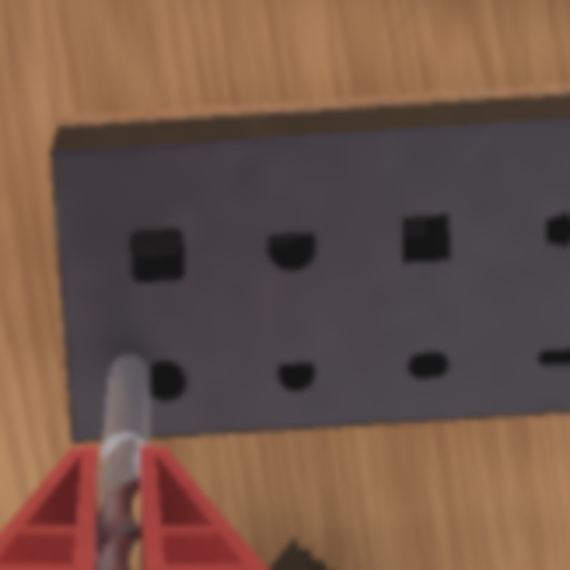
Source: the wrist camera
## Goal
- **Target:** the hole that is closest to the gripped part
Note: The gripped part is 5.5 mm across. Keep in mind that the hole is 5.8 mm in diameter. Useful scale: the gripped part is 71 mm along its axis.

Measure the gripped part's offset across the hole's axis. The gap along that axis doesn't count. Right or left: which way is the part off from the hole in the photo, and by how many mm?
Left, 4.8 mm
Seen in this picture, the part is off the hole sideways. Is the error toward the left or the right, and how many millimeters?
Toward the left, 4.8 mm
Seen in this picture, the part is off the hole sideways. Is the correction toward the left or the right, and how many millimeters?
Toward the right, 4.8 mm
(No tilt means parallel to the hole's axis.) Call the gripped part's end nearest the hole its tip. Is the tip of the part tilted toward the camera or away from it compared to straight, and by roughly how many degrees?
Toward the camera, 3°
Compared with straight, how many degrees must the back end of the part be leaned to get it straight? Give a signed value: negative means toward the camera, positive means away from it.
-3°
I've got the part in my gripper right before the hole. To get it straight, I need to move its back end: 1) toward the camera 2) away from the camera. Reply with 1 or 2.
1
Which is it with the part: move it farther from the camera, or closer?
Move it farther from the camera, 1.7 mm.
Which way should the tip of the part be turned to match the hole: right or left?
Left
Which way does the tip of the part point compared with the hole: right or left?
Right
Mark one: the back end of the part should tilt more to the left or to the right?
right
